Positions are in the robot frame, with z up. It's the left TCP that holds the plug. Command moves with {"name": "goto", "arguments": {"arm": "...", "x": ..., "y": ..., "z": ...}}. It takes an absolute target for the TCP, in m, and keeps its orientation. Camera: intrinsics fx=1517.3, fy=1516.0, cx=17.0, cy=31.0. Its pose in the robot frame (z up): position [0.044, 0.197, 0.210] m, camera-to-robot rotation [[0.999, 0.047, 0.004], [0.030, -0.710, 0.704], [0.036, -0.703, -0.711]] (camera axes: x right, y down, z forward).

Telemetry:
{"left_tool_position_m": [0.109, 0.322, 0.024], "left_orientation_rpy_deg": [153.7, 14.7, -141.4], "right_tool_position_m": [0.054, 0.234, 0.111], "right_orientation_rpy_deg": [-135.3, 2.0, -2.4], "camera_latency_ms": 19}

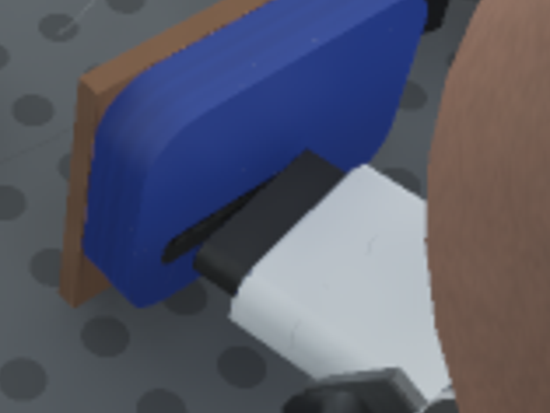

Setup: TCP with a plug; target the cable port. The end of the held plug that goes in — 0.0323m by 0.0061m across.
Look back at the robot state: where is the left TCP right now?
[0.109, 0.322, 0.024]

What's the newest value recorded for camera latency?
19 ms
